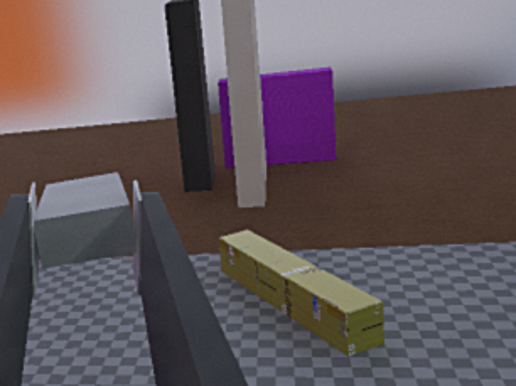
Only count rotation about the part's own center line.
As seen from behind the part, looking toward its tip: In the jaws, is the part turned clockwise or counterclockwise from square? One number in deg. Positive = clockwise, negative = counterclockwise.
-8.8
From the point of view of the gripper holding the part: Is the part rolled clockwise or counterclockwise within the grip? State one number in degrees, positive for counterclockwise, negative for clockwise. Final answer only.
8.8
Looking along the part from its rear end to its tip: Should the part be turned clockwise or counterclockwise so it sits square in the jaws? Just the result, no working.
clockwise
